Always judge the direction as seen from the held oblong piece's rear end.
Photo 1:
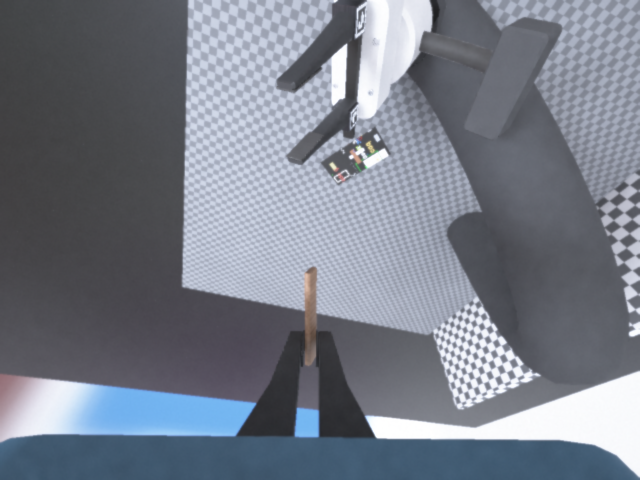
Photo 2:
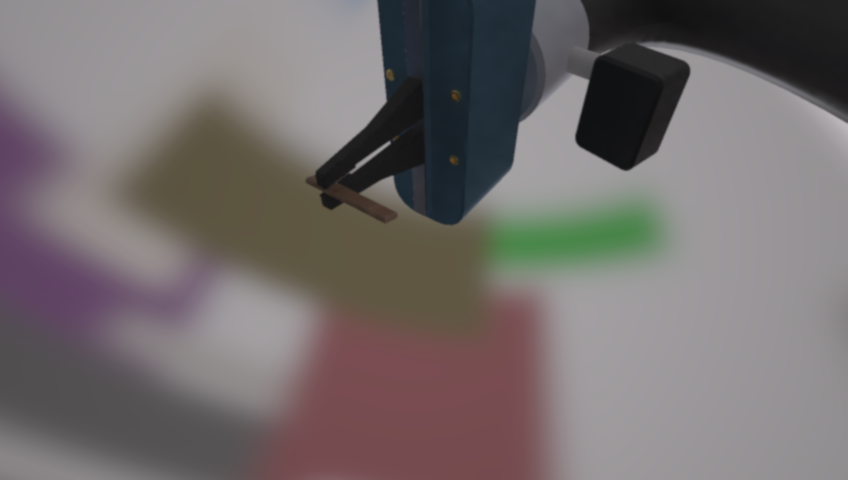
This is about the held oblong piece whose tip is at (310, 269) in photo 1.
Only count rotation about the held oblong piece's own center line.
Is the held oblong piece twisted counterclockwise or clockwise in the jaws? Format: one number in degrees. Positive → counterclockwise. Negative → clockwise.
20
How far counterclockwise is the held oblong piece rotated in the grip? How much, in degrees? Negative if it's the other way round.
20
